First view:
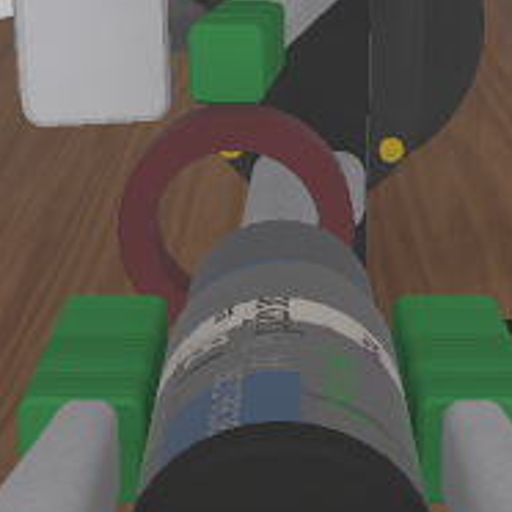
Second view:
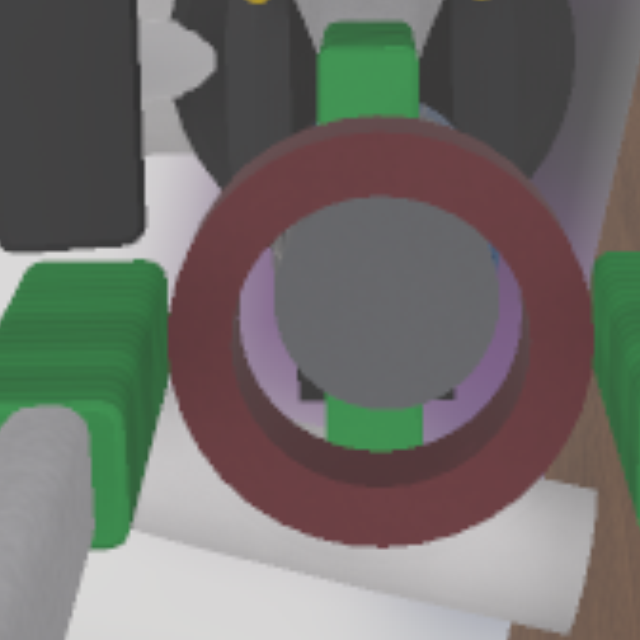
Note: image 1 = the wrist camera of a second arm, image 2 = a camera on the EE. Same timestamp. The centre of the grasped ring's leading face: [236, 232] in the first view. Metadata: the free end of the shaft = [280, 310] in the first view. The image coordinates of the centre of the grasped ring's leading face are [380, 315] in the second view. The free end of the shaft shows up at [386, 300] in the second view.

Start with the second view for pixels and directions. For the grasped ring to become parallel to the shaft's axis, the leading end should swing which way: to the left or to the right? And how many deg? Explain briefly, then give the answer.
Leading end at [380, 315]
10 mm back along its center line: [381, 348]
If it were straight, that would be at [381, 348]
The difference has a component of 0.0 px to the right
At about 14.96 px/mm, that's 0.0 / 14.96 = 0.0 mm
Its rear end leans asin(0.0 / 10) = 0° that way
Final answer: 0°
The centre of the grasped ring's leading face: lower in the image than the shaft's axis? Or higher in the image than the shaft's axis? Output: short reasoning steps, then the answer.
Leading end at [380, 315], shaft at [386, 300]
Gap along the axis ≈ 29.1 mm
Pushed straight on, it lands at [379, 239]
Its miss has a component of 61.7 px toward the top of the picture
Scale that way ≈ 11.52 px/mm
Offset = 61.7 / 11.52 = 5.4 mm
Final answer: Higher
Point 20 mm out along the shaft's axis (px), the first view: [280, 257]
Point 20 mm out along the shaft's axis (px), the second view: [388, 357]
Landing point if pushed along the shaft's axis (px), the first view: [228, 304]
